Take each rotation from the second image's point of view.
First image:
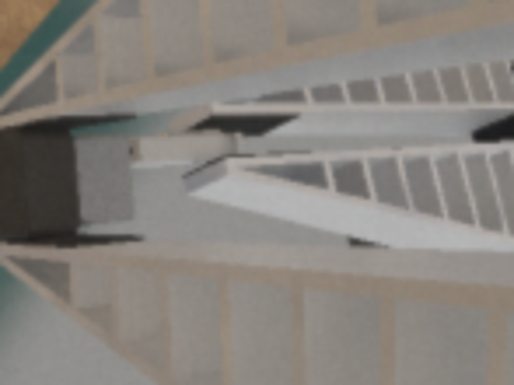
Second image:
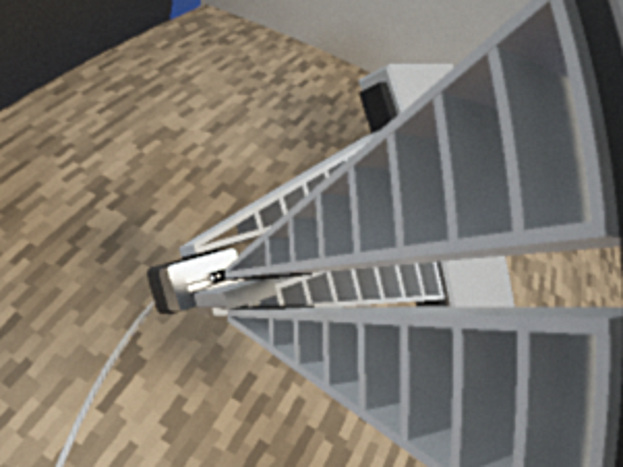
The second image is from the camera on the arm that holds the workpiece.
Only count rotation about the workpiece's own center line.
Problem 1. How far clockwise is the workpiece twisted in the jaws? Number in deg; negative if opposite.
-13

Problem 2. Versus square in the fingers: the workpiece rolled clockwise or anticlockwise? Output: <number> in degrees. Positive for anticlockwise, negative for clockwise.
13

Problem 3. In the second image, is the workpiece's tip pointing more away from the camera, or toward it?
Away
